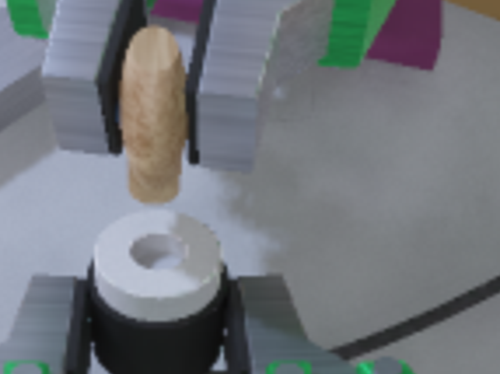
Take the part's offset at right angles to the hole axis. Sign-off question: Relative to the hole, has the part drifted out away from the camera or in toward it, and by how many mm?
In toward the camera, 2 mm
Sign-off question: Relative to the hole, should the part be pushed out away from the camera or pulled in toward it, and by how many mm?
Out away from the camera, 2 mm
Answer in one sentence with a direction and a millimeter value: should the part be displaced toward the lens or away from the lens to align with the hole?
It should be displaced 2 mm away from the lens.
